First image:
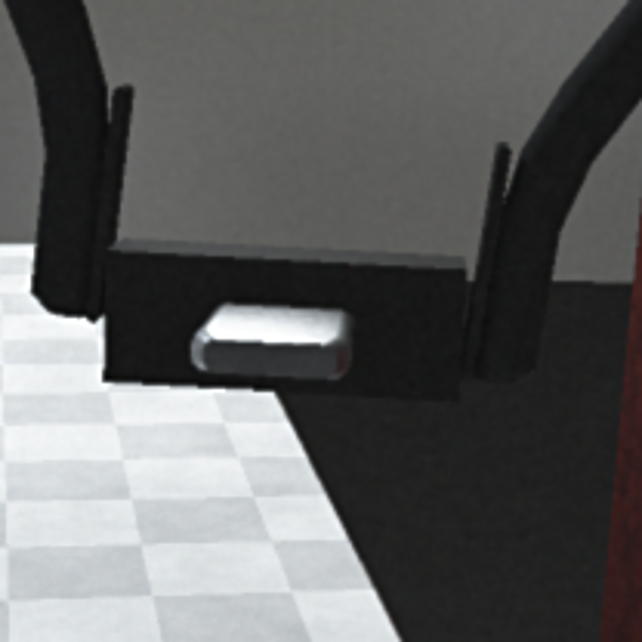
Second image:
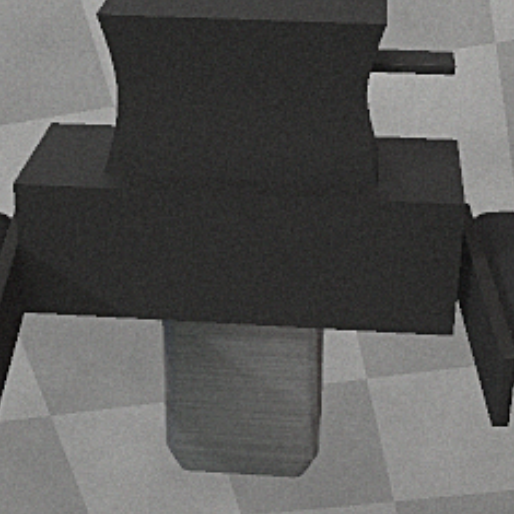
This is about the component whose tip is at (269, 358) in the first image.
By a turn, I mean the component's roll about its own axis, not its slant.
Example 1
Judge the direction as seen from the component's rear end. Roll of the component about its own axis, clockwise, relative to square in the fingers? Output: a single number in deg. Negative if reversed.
6
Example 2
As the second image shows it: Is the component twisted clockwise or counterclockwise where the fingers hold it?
Clockwise
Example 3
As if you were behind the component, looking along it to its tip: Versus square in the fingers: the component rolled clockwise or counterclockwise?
Clockwise
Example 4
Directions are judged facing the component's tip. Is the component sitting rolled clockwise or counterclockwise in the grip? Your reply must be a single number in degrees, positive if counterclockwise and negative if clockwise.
6
